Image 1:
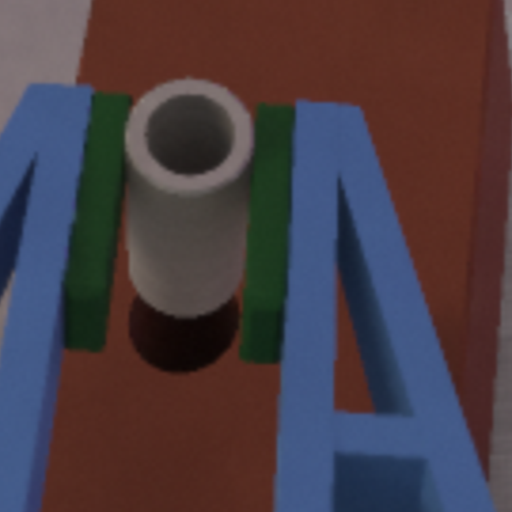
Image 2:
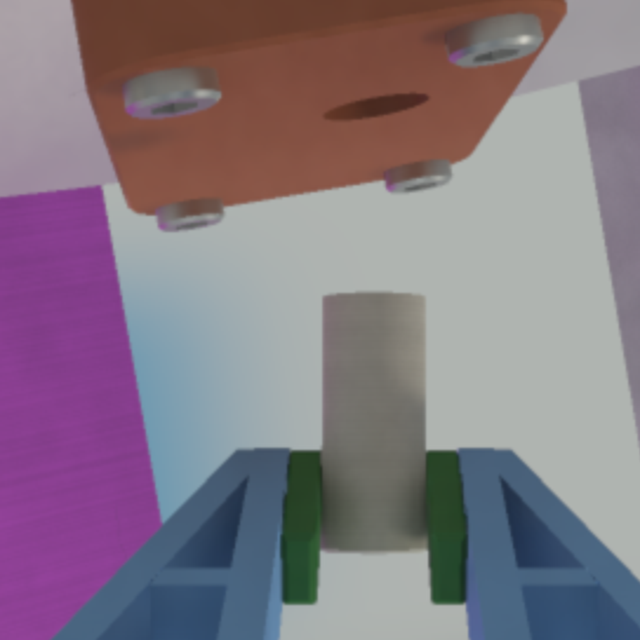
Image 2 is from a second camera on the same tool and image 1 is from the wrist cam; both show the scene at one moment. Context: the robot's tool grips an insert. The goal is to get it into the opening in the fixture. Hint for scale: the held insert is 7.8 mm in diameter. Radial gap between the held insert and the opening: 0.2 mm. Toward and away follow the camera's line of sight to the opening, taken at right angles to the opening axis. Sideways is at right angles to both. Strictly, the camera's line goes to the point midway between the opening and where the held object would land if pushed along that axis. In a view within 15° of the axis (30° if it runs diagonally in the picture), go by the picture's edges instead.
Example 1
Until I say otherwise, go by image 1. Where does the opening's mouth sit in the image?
[183, 318]
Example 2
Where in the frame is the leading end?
[186, 261]
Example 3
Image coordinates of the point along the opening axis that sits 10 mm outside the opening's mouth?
[159, 262]
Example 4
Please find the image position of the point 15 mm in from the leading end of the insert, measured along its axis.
[189, 163]
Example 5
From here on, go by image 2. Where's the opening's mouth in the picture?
[376, 107]
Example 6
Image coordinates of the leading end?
[374, 297]
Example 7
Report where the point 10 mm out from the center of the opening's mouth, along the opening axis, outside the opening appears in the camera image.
[399, 234]
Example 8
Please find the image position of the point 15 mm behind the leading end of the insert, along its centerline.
[374, 497]
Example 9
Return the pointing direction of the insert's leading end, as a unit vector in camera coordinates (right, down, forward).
[0.00, -1.00, 0.07]
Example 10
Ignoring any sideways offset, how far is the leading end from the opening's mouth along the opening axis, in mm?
14.5 mm
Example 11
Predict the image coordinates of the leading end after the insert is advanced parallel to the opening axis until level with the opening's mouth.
[339, 108]
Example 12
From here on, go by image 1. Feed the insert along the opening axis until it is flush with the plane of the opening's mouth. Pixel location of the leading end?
[219, 344]
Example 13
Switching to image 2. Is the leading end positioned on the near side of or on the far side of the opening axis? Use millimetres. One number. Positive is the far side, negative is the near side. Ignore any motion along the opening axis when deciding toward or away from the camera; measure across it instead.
-2.0
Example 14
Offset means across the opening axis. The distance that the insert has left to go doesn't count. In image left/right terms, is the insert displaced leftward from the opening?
Yes
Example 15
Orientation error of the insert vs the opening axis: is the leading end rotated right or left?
right
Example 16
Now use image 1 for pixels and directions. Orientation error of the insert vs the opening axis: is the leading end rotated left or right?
left
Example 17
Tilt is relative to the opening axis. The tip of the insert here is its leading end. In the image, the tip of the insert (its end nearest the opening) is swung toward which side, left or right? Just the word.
left
